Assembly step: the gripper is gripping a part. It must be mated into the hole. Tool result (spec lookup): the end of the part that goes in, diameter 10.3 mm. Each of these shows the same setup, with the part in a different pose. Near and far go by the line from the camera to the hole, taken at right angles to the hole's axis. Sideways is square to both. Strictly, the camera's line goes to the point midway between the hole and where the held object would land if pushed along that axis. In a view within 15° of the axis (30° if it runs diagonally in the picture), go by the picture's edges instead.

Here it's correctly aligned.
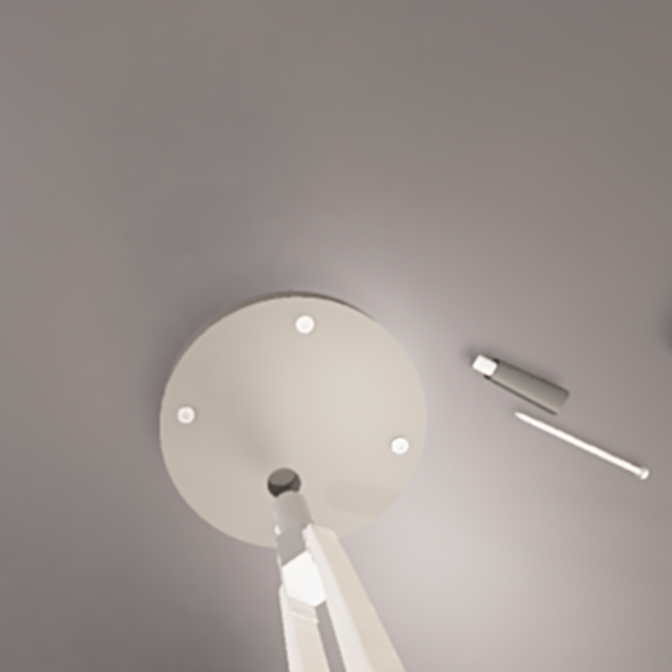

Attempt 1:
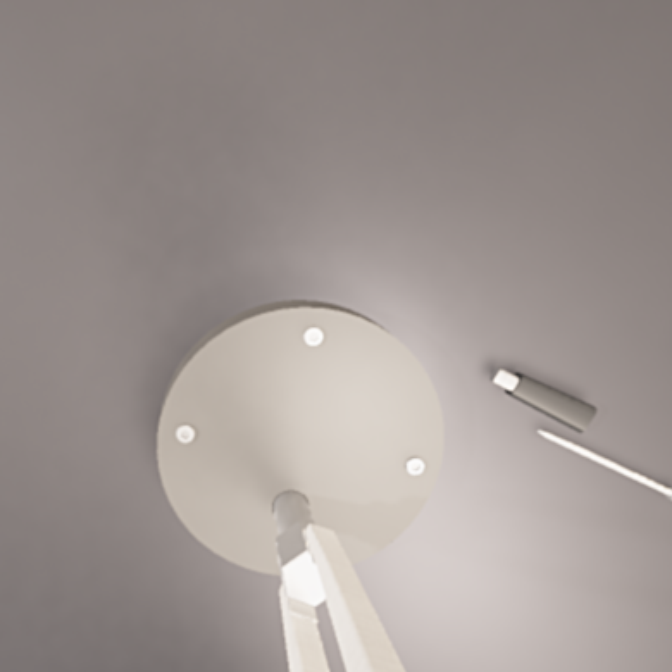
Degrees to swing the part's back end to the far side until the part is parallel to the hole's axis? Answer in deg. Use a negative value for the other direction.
0
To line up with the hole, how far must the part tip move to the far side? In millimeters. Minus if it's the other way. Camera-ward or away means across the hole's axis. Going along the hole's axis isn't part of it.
0.0
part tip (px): (290, 507)
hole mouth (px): (290, 507)

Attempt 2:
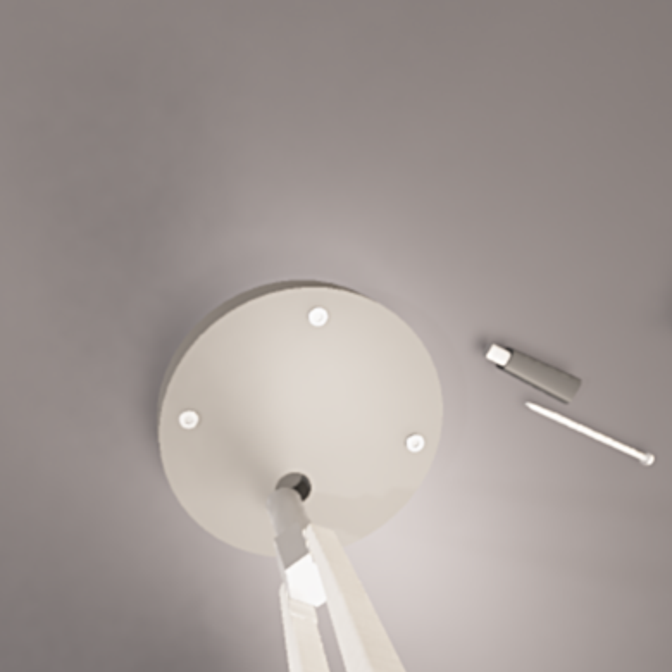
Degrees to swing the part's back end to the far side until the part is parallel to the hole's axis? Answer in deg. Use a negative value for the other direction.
0
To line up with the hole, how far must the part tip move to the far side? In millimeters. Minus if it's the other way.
-2.6
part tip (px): (283, 503)
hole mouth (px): (293, 489)

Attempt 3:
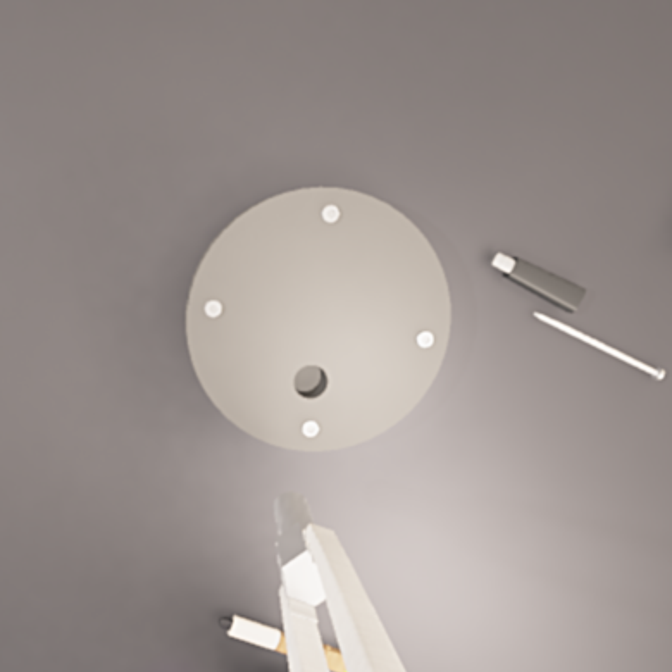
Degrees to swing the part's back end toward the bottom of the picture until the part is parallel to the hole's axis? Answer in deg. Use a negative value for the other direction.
-5
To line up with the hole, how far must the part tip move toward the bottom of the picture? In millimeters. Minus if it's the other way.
-33.1
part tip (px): (290, 507)
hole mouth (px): (310, 381)

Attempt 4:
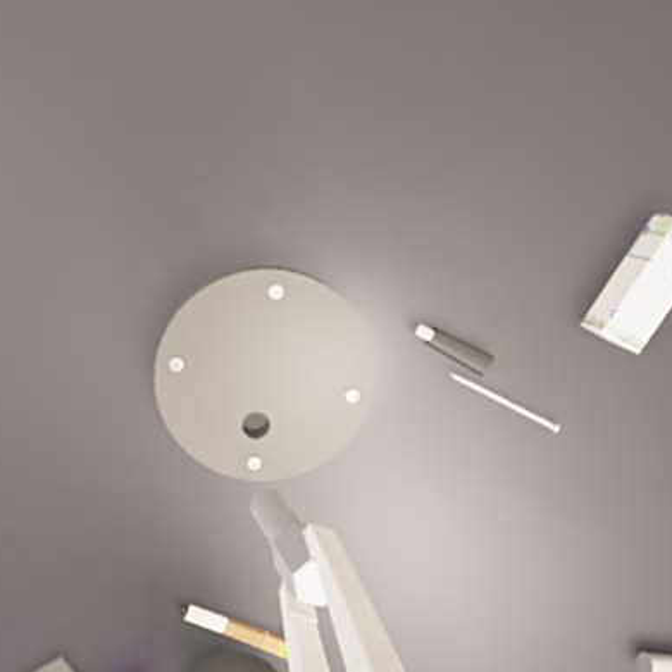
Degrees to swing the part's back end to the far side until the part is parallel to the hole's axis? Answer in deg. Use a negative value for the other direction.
-7
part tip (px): (267, 504)
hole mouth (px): (256, 425)

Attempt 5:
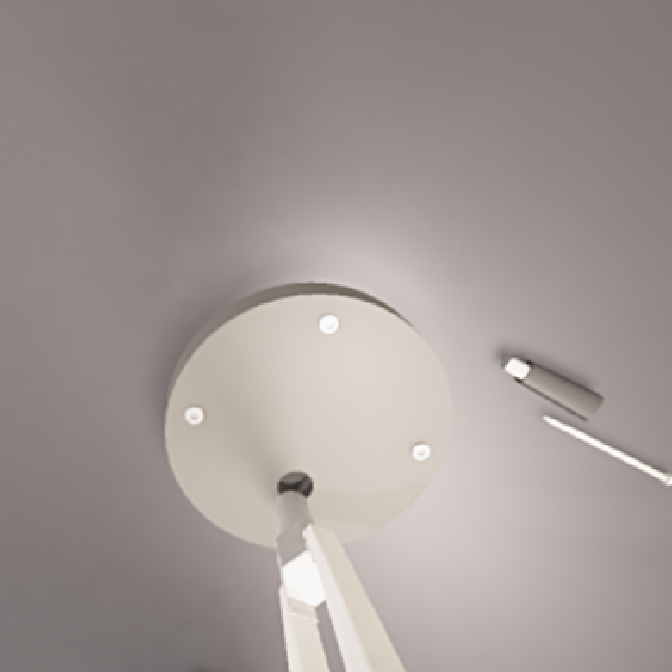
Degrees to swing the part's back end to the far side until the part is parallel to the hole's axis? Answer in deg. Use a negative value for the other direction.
7
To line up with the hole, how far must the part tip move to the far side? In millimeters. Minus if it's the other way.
-3.6
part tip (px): (290, 507)
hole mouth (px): (295, 486)

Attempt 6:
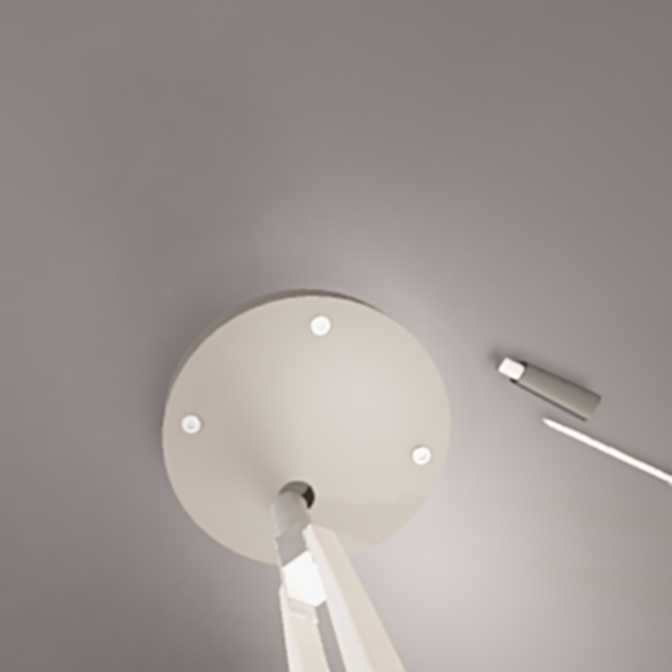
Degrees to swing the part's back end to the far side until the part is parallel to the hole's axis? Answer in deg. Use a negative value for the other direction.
1
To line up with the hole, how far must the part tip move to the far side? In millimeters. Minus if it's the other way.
-2.4
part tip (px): (288, 508)
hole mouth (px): (296, 497)

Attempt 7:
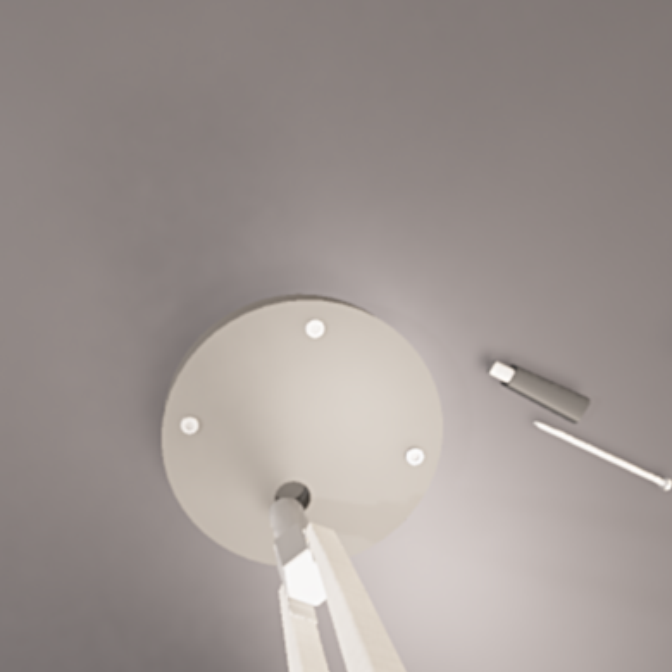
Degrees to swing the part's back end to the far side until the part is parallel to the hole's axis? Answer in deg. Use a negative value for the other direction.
2
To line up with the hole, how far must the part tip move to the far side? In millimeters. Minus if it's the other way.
-2.2
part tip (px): (286, 514)
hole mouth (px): (293, 498)
